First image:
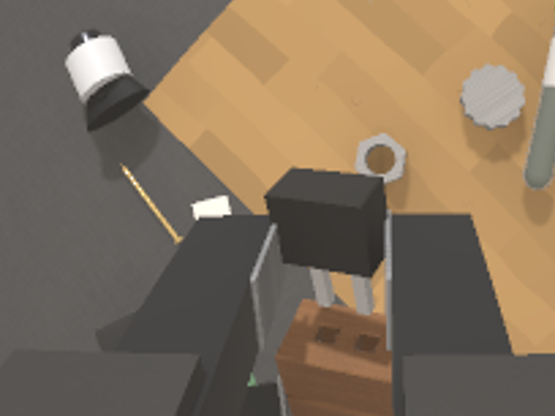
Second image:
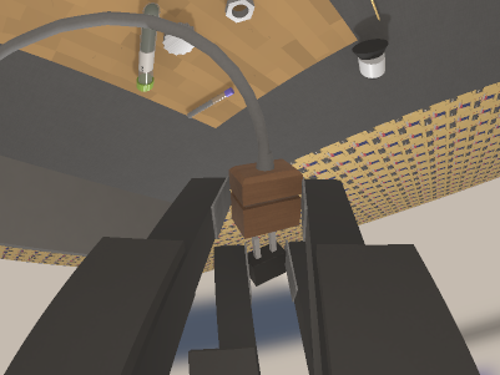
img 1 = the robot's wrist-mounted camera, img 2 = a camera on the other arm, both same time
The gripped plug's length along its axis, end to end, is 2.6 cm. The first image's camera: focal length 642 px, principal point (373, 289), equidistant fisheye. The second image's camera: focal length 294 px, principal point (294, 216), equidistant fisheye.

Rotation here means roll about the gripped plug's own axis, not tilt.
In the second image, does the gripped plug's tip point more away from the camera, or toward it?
Toward
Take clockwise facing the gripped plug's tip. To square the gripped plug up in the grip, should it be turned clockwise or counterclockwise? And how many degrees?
Clockwise, 22°
